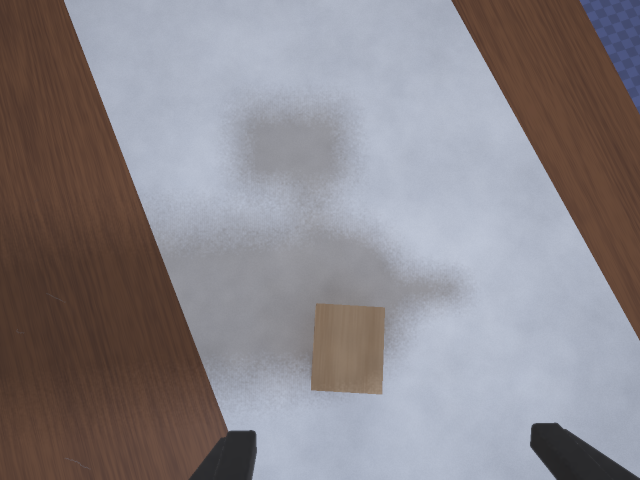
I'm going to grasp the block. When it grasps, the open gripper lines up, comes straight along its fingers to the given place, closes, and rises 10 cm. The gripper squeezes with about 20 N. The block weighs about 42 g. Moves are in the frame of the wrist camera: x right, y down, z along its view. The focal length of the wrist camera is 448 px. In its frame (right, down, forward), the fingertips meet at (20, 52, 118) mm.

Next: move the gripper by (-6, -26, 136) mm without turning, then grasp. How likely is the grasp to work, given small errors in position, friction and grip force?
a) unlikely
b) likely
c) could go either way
a
